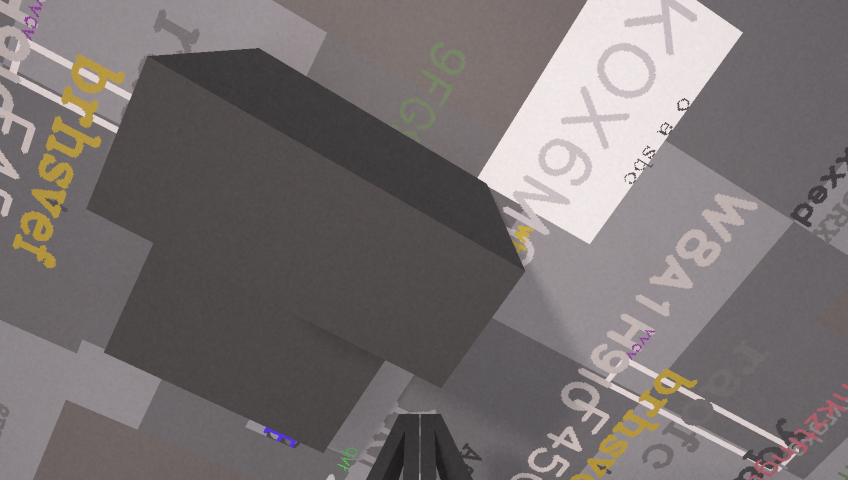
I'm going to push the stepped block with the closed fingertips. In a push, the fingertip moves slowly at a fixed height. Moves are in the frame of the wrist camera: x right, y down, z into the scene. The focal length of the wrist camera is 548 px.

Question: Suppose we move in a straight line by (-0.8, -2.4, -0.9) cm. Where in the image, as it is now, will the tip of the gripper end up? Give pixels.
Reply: (372, 297)

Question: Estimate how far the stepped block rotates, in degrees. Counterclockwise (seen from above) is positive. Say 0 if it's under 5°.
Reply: 13

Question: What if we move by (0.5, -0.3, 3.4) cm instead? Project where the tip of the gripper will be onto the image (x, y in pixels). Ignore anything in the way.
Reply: (440, 365)

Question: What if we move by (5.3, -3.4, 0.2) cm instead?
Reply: (703, 241)

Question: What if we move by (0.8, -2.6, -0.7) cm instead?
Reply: (468, 288)

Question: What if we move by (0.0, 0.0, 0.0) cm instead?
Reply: (419, 425)
